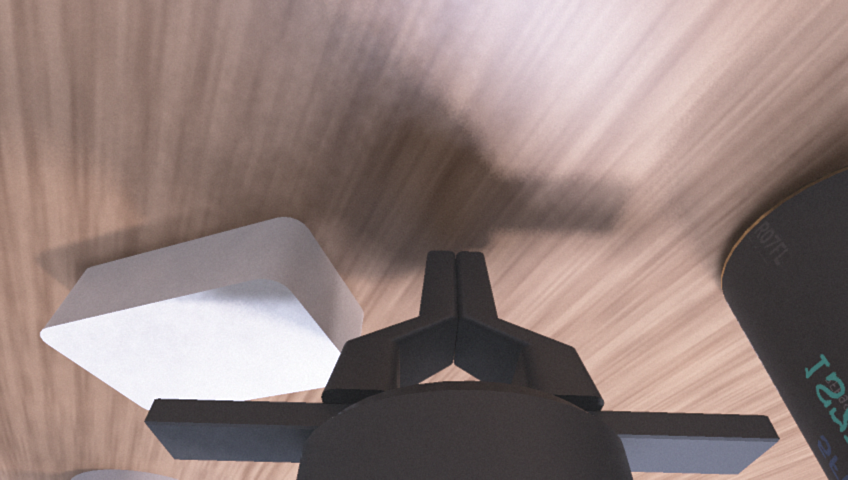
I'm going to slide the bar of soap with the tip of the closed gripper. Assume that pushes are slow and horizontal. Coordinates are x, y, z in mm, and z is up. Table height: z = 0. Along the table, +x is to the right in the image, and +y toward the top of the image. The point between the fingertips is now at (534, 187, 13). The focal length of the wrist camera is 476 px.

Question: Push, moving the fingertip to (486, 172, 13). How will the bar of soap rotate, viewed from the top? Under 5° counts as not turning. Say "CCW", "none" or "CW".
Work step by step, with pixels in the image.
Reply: The push goes from (453, 279) to (303, 308).
In the image, it goes mostly left.
The center of mass is at (217, 325).
The push's line passes through the center of mass.
Pushing left, through the center of mass, slides it with almost no turn.
Answer: none
